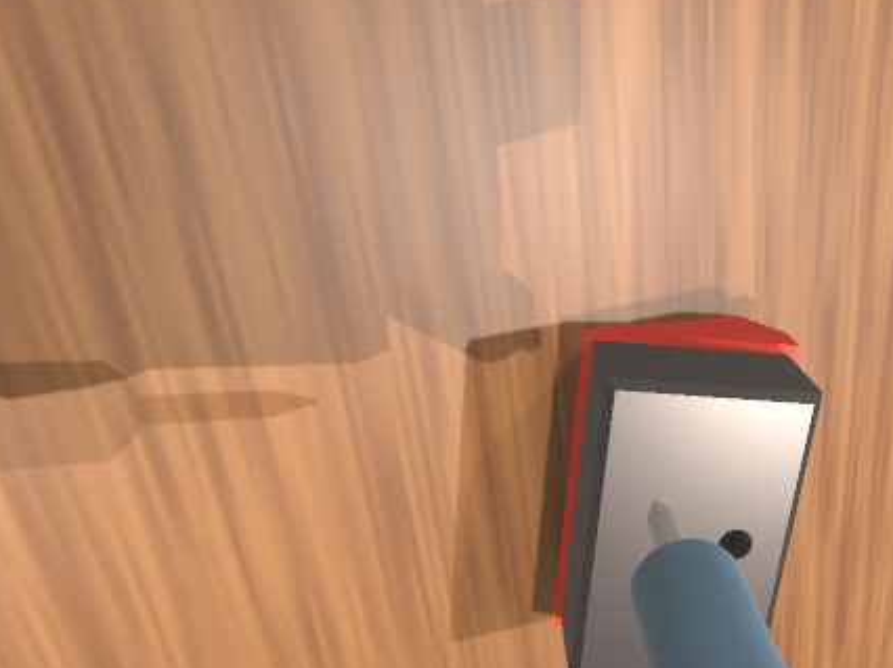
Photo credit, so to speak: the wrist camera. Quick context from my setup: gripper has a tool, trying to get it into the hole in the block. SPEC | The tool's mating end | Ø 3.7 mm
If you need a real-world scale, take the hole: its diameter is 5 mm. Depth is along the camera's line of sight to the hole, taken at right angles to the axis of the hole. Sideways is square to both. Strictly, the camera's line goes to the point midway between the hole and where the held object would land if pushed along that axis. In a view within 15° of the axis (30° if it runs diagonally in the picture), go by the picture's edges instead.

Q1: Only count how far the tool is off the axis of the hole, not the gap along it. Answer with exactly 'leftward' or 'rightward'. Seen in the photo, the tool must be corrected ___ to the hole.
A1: rightward
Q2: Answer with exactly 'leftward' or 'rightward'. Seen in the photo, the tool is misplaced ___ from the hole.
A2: leftward
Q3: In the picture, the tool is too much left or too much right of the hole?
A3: Too much left
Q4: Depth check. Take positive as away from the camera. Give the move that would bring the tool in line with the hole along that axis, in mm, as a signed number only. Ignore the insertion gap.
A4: +23.3
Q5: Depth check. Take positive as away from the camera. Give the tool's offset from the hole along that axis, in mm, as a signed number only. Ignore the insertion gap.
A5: -23.3
